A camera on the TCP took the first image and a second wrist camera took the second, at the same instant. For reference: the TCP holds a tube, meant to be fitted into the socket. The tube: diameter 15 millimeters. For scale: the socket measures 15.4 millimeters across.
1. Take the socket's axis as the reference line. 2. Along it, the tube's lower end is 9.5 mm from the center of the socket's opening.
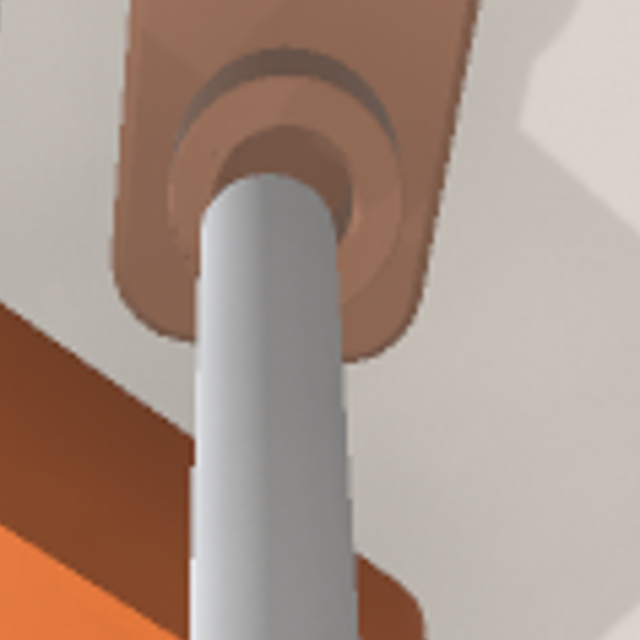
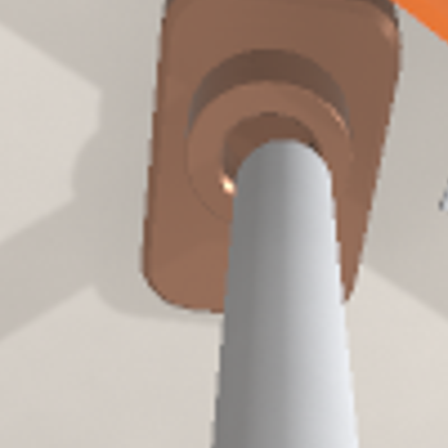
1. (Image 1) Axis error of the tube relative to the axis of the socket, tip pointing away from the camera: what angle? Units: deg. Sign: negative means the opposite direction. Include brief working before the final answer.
If it were straight, the tube would be seen about 19° from end-on
It's seen about 30° from end-on
Its tail end leans 30 - 19 = 11° away from the camera, so its tip points towards the camera
=> -11
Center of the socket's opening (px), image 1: (287, 205)
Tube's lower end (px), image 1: (268, 239)
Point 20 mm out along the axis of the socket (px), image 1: (289, 267)
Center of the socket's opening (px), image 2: (269, 161)
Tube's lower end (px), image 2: (283, 187)
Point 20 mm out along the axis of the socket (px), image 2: (268, 226)
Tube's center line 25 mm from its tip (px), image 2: (283, 243)
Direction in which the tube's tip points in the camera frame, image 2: [-0.01, -0.49, 0.87]
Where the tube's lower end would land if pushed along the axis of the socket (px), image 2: (282, 157)
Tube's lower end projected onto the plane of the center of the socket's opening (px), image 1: (267, 211)
